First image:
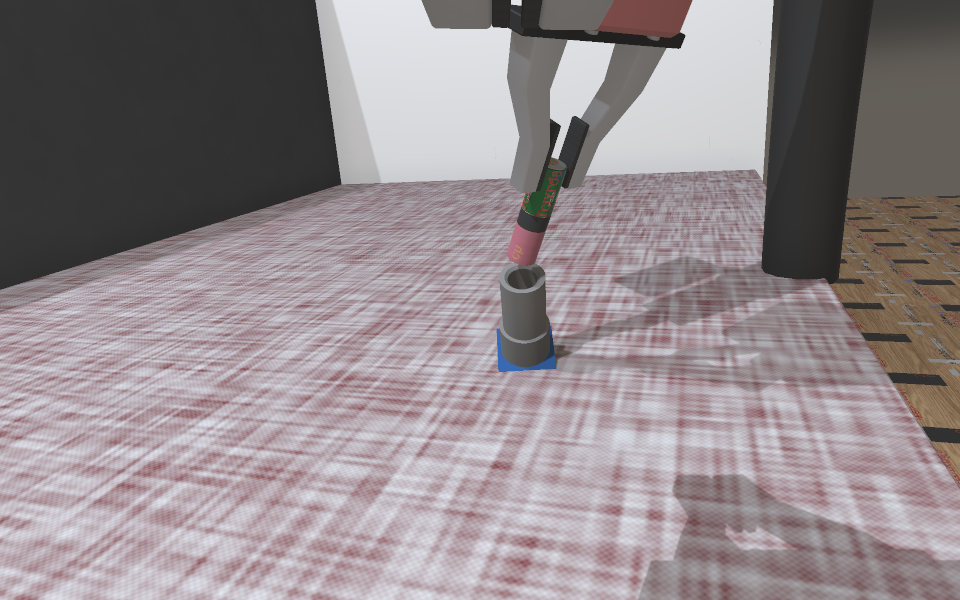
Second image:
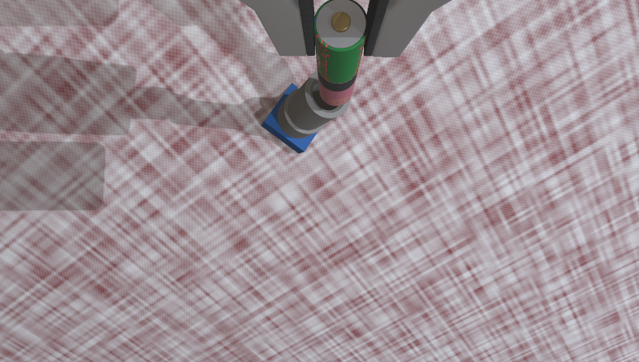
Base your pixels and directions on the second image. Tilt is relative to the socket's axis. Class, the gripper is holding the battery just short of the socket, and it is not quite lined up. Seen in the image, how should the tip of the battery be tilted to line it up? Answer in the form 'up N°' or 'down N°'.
up 2°
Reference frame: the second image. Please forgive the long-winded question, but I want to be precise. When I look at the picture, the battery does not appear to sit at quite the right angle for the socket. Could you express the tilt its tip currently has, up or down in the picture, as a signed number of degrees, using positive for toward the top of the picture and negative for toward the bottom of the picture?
-2°
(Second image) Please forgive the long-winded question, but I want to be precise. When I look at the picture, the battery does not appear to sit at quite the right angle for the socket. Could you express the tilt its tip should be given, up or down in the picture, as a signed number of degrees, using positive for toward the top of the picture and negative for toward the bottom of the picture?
+2°
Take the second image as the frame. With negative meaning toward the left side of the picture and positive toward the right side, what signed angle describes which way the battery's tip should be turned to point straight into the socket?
-21°
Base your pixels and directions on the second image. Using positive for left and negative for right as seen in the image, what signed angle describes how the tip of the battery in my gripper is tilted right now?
-21°
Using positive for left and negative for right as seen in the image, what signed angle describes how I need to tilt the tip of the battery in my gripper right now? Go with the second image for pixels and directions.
21°
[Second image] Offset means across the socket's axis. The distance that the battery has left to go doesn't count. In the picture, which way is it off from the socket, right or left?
left
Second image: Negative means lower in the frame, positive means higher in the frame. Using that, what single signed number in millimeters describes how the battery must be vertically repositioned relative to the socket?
+1.5 mm
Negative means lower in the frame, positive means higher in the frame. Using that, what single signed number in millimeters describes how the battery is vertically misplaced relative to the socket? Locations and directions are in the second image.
-1.5 mm
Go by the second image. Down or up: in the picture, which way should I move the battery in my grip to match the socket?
up
